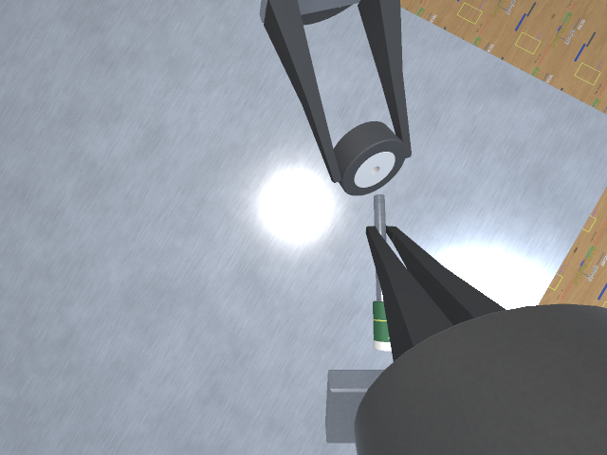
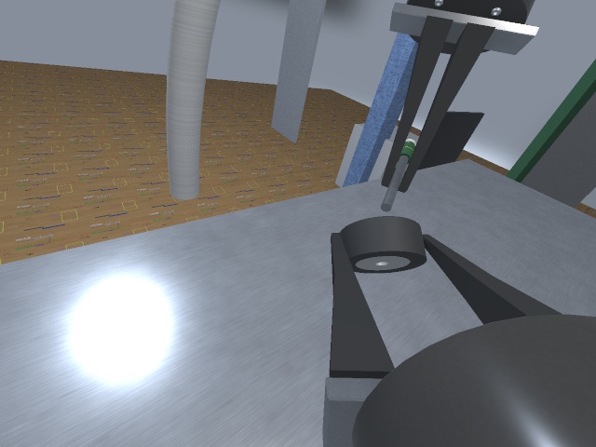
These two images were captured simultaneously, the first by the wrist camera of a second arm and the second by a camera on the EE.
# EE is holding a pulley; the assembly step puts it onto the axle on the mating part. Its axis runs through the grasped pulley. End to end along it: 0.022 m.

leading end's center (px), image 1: x=374, y=170
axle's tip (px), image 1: x=379, y=196
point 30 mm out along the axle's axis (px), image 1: x=377, y=157
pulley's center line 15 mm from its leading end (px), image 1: x=364, y=157
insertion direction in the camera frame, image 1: [-0.04, 0.96, -0.27]
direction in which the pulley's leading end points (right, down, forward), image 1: [0.38, 0.76, -0.52]
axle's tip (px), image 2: x=385, y=207
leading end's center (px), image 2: x=378, y=232
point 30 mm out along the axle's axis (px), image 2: x=375, y=236
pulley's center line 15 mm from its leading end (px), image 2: x=380, y=253
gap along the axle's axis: 21 mm
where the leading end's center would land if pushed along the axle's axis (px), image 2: x=385, y=212
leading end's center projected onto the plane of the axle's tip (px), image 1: x=375, y=198
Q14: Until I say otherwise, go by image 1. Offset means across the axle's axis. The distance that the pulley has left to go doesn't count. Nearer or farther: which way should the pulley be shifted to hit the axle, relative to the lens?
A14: Nearer
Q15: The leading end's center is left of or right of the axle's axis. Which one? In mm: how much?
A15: 2 mm left
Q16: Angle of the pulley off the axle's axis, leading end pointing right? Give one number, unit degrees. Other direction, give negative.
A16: 29
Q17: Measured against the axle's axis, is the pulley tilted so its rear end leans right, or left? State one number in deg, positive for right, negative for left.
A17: -29
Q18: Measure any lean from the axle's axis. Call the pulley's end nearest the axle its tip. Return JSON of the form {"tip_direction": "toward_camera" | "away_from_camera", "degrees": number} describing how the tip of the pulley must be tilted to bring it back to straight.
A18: {"tip_direction": "away_from_camera", "degrees": 11}
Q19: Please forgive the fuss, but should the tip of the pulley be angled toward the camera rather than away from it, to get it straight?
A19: No
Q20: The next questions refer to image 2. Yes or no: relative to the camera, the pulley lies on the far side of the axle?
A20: Yes
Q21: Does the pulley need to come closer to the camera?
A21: Yes.
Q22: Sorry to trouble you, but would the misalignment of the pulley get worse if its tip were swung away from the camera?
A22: No
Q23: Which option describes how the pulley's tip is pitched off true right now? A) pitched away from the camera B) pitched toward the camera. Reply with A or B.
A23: B
